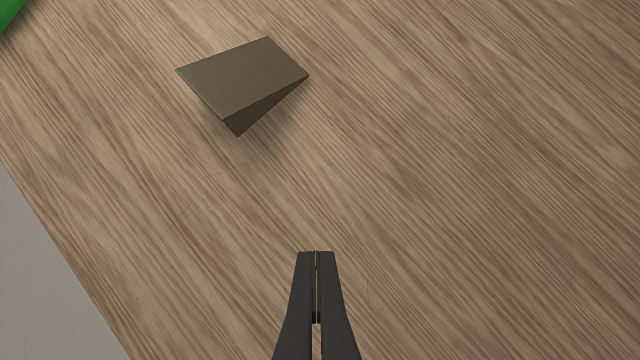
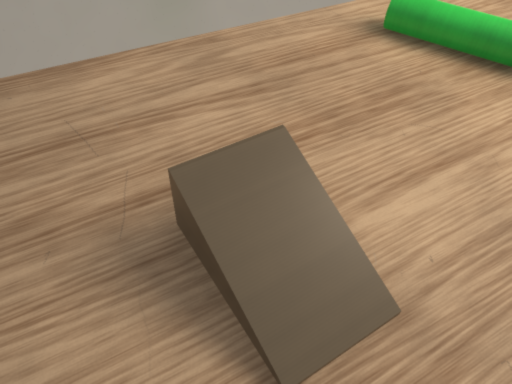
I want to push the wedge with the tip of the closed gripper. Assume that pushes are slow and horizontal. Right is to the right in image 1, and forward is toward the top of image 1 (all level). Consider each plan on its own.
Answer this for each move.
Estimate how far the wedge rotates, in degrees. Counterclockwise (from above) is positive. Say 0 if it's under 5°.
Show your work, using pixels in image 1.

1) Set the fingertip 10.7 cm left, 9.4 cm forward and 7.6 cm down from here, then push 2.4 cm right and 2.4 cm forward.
Center of mass: [239, 86]
Path: [184, 125] to [216, 99]
Looking along the push, its line passes 0.3 cm left of the center of mass.
That leaves almost no lever to turn it.
Answer: 0

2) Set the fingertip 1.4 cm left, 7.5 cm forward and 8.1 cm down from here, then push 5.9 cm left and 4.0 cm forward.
Center of mass: [239, 86]
Path: [298, 150] to [229, 105]
Looking along the push, its line passes 1.7 cm left of the center of mass.
Pushing on the left turns it clockwise.
Answer: -25
